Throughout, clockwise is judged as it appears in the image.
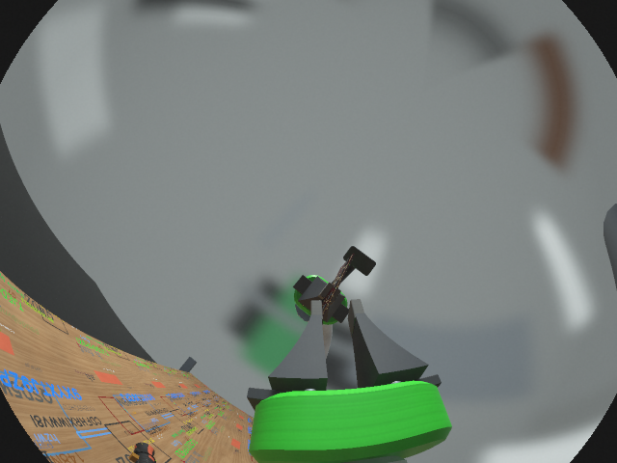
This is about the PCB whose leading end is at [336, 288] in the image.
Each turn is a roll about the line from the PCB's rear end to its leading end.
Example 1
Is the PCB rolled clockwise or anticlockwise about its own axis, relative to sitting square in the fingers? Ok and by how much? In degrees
Anticlockwise, 9°
